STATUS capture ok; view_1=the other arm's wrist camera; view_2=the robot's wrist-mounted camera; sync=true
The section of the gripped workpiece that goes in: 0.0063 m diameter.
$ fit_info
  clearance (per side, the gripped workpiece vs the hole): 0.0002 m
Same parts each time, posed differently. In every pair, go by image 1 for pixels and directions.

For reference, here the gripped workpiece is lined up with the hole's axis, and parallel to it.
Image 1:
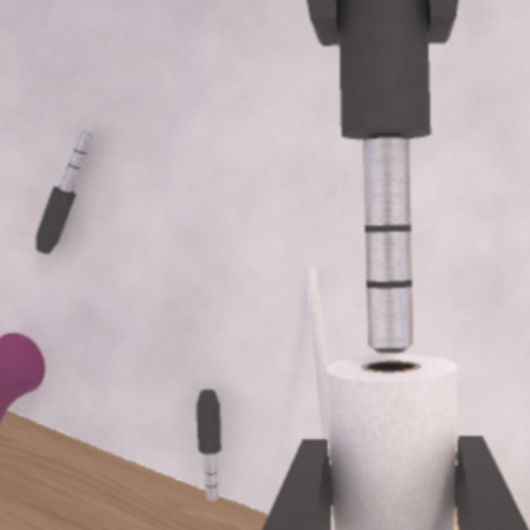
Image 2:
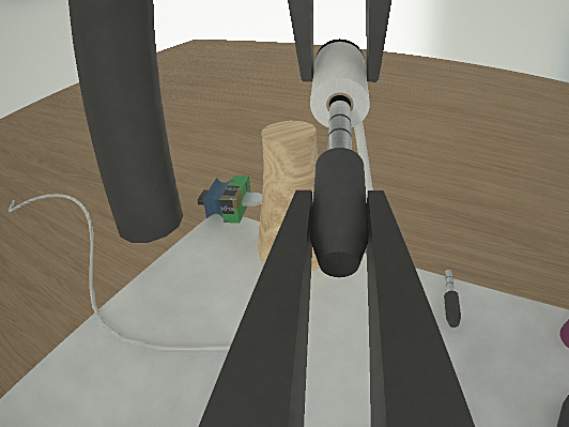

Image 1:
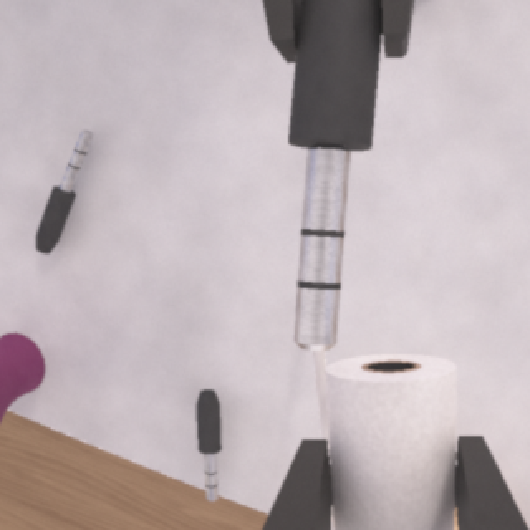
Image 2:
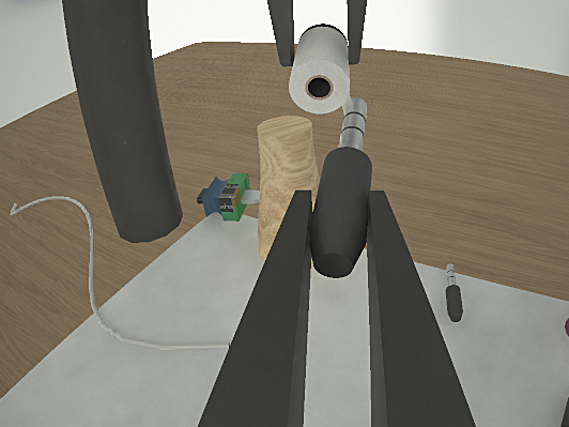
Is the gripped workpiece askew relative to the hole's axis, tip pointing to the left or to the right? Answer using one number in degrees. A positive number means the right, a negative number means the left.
-6
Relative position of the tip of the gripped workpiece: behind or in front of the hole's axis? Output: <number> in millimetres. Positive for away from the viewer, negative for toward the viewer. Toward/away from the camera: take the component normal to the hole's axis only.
6.0
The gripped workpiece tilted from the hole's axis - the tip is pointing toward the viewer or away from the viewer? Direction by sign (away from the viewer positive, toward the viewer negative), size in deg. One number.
-1
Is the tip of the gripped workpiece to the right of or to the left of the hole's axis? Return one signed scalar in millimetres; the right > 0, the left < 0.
-10.8
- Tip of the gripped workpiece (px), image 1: (315, 348)

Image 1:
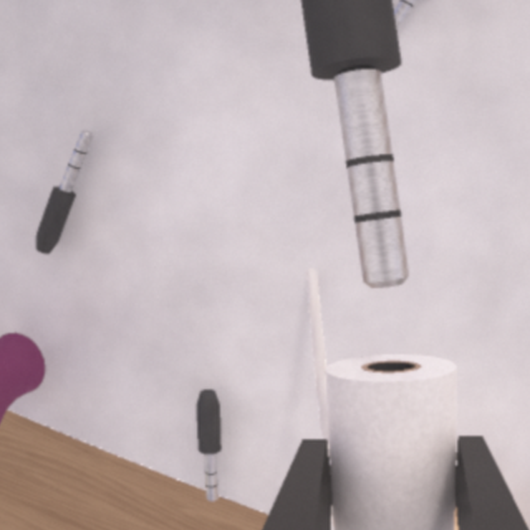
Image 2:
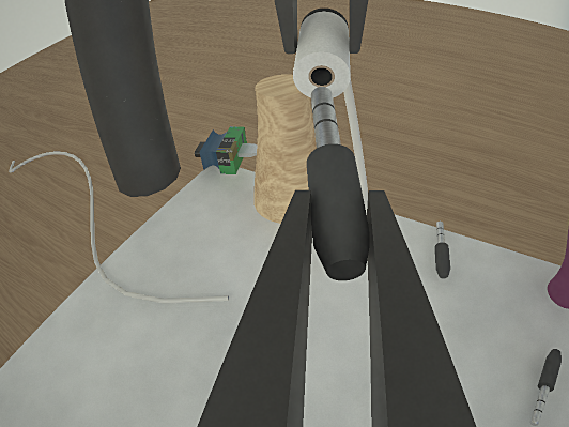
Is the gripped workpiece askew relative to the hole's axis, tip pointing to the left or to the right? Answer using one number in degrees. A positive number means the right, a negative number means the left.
6
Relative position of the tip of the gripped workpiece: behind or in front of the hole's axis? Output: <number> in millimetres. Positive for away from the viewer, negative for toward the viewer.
-1.4
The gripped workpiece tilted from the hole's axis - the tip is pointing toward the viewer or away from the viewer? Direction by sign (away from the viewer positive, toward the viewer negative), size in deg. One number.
1
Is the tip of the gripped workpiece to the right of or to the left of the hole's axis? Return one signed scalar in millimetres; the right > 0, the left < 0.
-0.3
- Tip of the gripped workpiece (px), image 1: (387, 285)

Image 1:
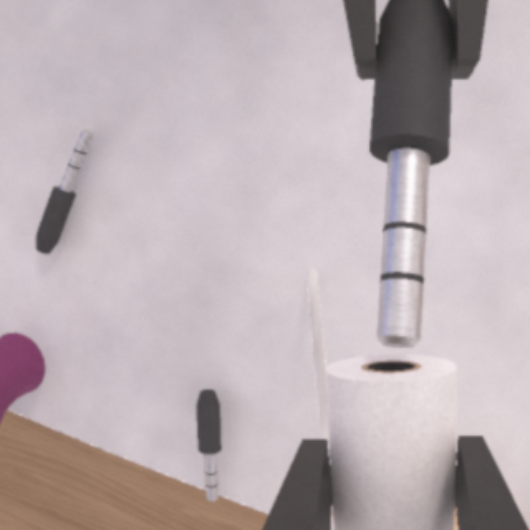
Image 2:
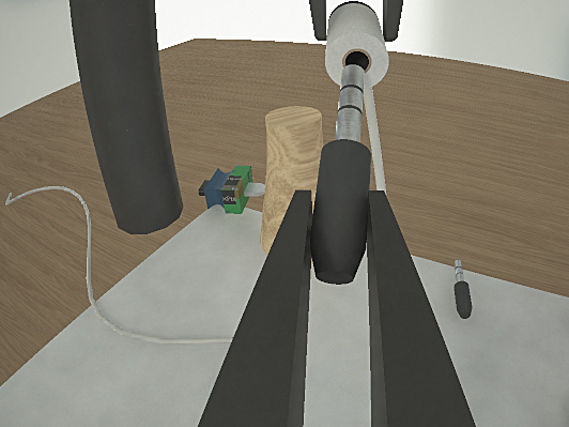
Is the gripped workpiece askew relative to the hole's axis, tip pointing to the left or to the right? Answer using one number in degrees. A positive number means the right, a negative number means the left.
-4
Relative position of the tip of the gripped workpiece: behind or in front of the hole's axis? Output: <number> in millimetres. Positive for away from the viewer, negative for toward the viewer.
1.6
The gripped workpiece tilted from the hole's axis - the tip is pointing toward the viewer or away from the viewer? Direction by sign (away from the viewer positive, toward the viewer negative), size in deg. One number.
-18
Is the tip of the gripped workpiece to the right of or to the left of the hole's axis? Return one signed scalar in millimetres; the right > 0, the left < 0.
1.1
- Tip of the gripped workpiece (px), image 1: (398, 345)

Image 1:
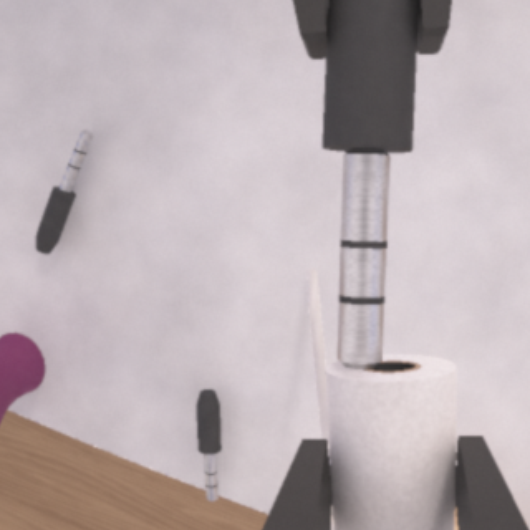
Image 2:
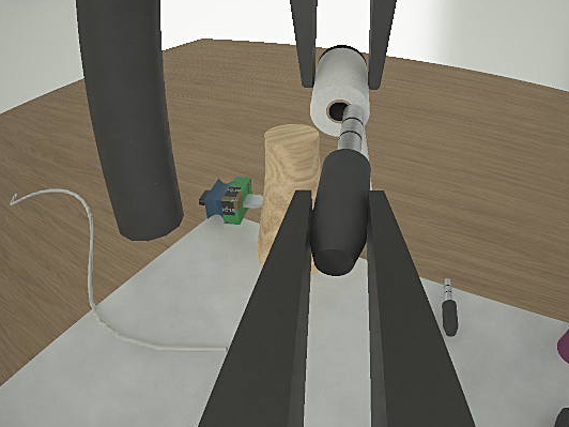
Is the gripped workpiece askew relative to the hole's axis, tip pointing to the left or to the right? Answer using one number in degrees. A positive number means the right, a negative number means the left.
-4
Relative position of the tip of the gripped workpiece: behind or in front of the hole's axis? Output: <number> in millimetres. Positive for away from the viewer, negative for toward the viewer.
-0.1
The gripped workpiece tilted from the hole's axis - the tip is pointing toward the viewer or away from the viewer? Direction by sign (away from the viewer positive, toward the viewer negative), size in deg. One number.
1
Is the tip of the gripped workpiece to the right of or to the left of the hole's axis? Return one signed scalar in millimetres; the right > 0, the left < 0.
-4.4
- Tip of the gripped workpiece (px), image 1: (359, 365)
